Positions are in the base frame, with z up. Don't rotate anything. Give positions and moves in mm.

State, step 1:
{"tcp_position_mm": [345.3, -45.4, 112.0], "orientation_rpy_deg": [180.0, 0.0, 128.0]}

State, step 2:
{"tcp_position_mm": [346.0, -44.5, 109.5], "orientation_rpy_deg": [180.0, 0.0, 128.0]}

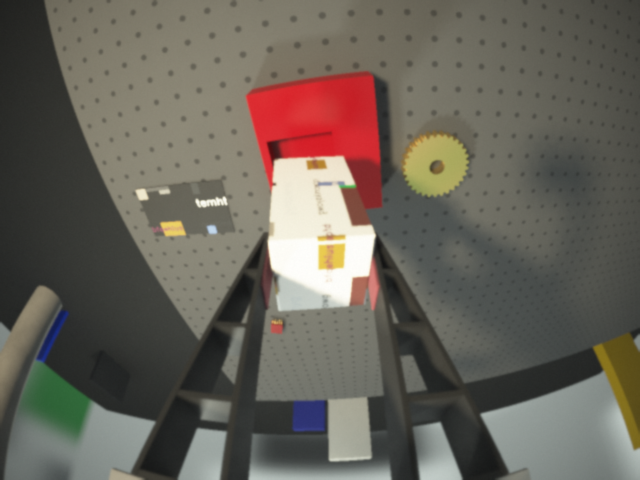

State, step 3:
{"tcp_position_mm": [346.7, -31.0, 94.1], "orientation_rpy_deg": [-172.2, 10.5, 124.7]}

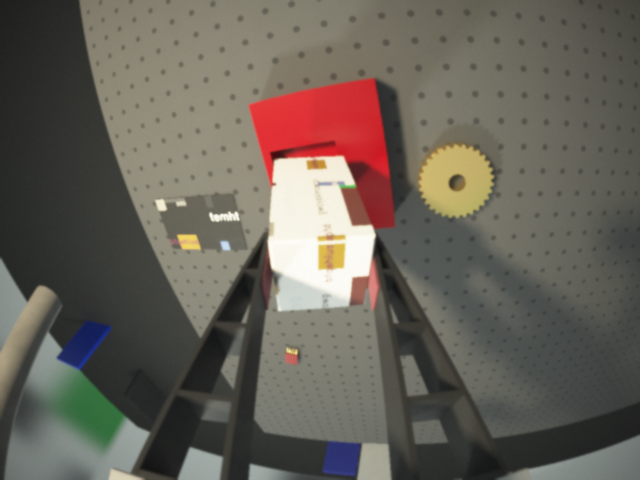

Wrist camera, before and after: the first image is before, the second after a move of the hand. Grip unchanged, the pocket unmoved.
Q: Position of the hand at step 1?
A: [345.3, -45.4, 112.0]

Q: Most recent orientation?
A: [-172.2, 10.5, 124.7]

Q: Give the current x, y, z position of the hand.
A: [346.7, -31.0, 94.1]
